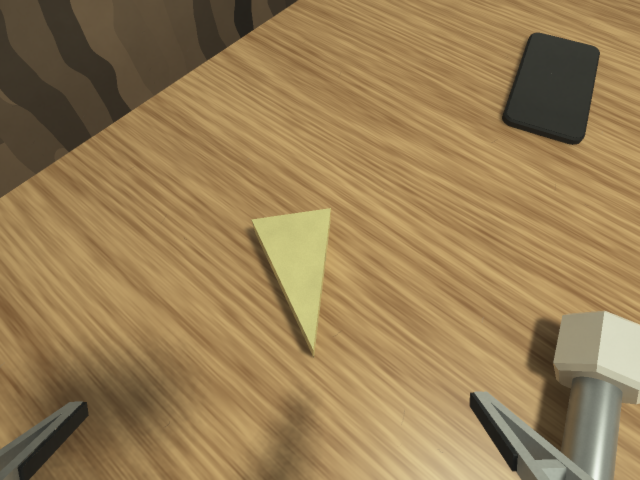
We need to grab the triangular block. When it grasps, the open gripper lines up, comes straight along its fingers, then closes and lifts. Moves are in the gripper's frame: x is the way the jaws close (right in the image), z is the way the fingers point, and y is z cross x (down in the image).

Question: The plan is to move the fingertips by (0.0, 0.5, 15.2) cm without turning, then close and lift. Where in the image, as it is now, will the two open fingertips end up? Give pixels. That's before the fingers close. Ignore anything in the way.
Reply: (218, 278) and (381, 275)

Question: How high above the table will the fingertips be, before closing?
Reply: 2.2 cm

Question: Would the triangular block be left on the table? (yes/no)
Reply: yes
